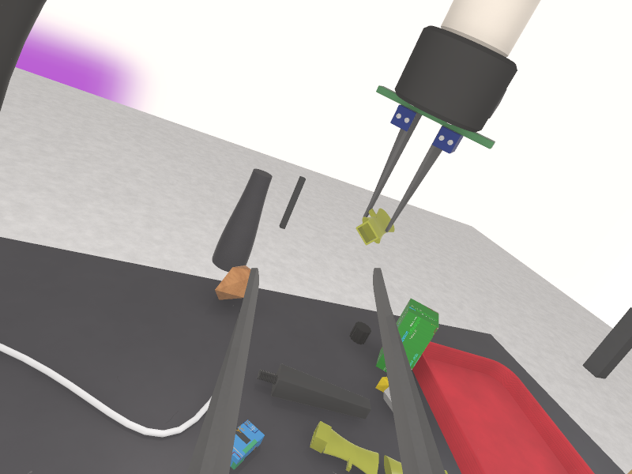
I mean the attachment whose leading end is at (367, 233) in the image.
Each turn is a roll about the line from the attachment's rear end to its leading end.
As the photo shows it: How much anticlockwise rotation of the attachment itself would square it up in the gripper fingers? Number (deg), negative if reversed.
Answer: +29
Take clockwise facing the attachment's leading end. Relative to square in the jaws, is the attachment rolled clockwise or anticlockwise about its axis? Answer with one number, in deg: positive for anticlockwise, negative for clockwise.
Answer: -29
